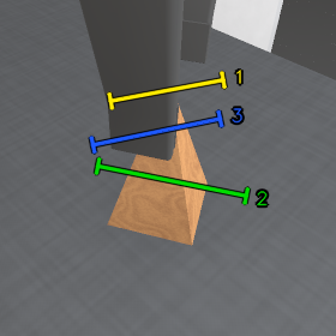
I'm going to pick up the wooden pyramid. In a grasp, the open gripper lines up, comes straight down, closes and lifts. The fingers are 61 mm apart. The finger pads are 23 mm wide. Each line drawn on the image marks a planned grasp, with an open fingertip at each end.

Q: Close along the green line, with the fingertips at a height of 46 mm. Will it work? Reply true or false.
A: false
